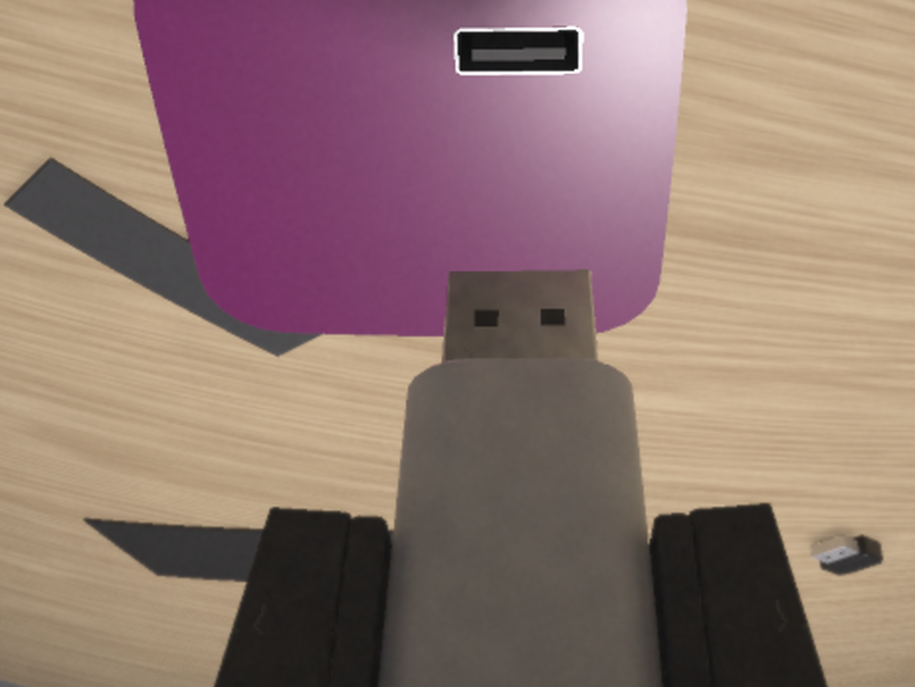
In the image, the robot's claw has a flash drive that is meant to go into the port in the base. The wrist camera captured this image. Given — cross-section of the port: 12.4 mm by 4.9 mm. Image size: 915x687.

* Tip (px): (519, 287)
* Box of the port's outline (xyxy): [456, 29, 579, 72]
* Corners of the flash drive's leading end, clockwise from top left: (447, 269), (590, 267), (588, 303), (450, 305)
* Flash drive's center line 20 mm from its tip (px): (520, 480)
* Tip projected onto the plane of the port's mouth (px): (517, 112)
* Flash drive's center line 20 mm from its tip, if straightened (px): (520, 480)
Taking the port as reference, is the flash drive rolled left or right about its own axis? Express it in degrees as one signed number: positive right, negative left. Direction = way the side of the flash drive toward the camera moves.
0.0
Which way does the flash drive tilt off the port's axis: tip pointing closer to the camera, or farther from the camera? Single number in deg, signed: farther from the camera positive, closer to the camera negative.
0.0
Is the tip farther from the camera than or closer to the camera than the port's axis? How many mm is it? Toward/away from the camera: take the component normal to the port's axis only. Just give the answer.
7.7 mm farther
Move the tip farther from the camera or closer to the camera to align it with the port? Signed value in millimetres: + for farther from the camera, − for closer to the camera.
-7.7
